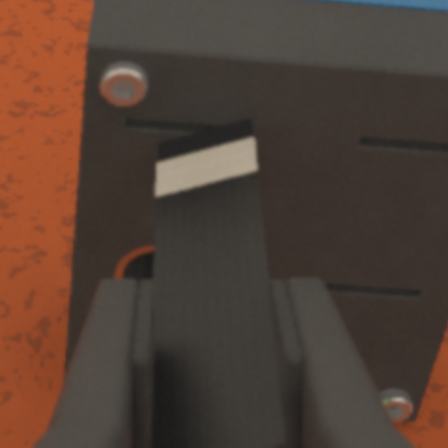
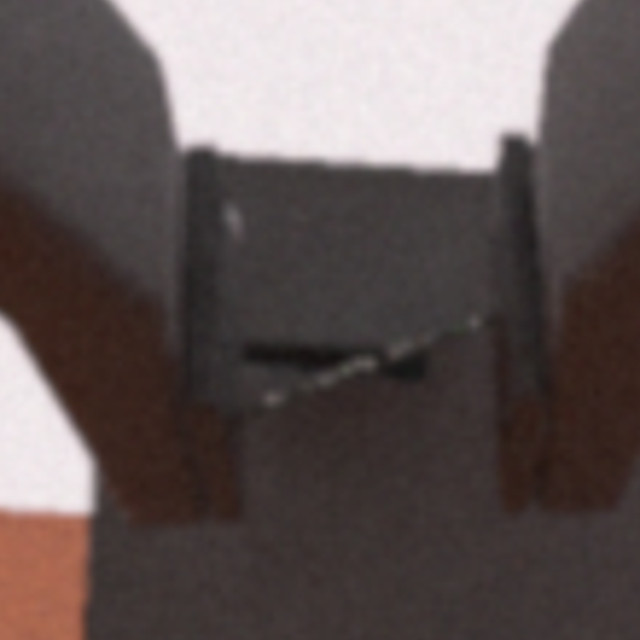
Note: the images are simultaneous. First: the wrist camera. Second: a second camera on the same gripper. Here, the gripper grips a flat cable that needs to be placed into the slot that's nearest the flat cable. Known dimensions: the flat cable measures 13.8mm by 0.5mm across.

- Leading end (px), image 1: [204, 131]
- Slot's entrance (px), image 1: [177, 128]
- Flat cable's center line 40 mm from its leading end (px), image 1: [214, 413]
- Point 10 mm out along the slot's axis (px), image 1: [177, 180]
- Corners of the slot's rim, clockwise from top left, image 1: [125, 119], [231, 127], [229, 136], [124, 128]
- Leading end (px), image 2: [368, 365]
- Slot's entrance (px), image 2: [308, 359]
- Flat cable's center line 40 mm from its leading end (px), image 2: [365, 370]
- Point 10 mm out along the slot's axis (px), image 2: [303, 359]
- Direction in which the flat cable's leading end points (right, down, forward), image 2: [0.02, -0.03, 1.00]
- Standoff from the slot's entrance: 0.1 mm
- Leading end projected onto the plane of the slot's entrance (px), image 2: [368, 365]
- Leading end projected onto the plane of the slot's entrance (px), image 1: [204, 130]
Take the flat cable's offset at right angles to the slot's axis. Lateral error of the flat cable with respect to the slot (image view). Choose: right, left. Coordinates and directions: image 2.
Right
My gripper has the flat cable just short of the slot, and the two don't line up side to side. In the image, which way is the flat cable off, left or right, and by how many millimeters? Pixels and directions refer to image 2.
Right, 3.8 mm
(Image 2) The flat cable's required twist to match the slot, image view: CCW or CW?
CW
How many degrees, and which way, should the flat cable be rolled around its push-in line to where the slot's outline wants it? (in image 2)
25° clockwise.
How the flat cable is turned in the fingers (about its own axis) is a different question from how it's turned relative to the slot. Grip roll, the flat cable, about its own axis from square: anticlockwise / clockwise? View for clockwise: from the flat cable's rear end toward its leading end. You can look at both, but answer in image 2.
Anticlockwise
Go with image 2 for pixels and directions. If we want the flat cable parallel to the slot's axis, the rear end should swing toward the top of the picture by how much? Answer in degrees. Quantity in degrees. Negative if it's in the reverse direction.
0
